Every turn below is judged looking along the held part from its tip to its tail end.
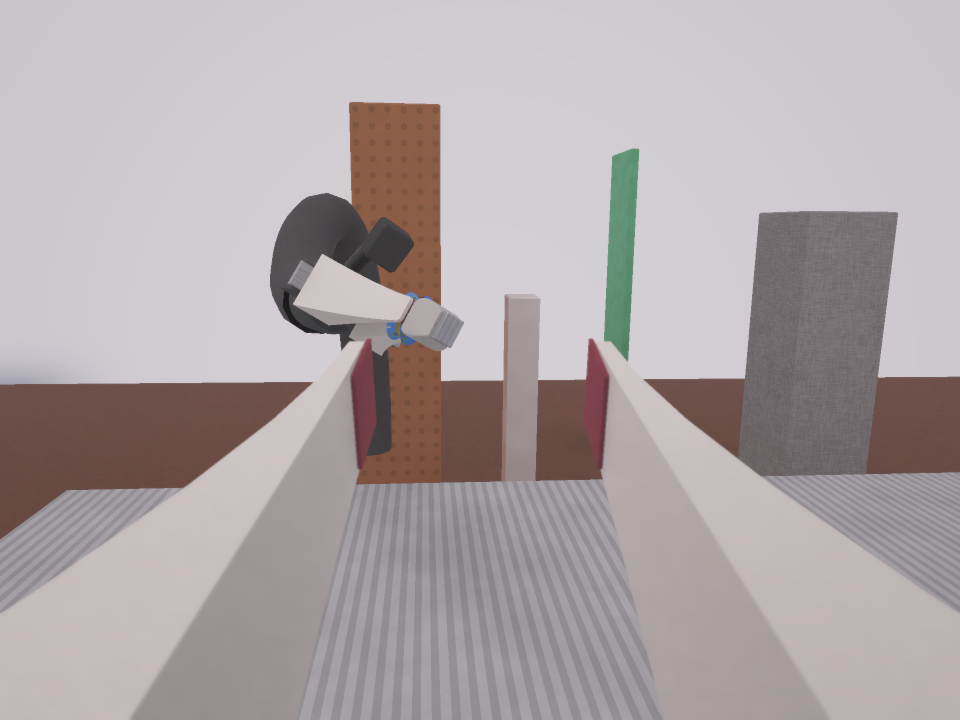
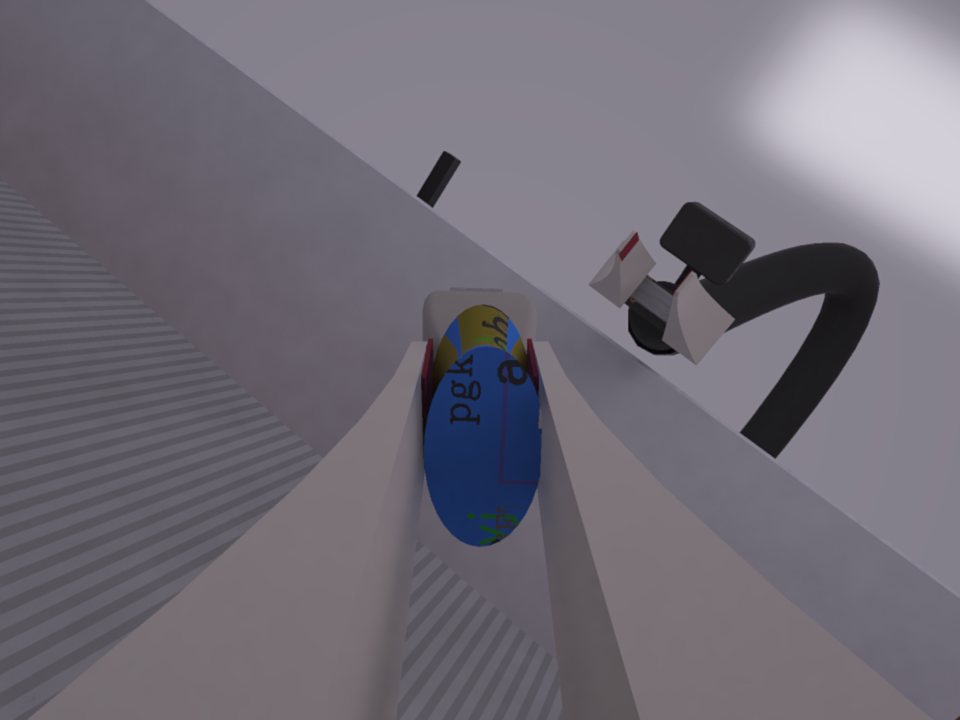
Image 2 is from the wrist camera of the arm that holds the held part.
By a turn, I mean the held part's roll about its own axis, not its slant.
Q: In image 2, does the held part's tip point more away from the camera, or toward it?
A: Away
